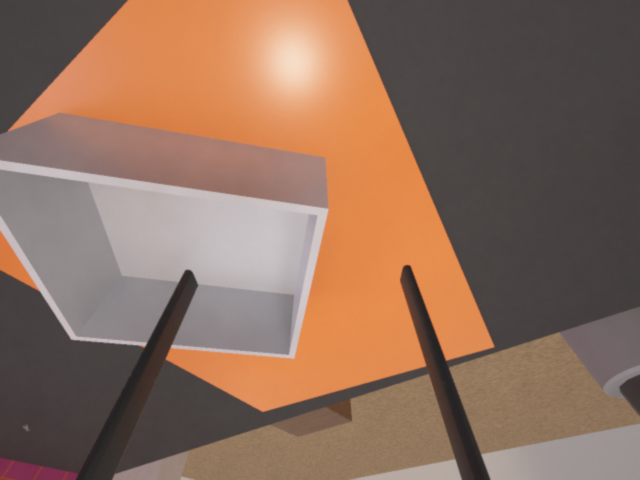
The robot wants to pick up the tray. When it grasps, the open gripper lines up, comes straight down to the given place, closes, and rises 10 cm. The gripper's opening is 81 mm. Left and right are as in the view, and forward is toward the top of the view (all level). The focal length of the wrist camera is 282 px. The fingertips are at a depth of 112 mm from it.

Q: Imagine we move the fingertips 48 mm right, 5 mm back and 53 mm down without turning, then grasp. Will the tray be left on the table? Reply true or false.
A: true
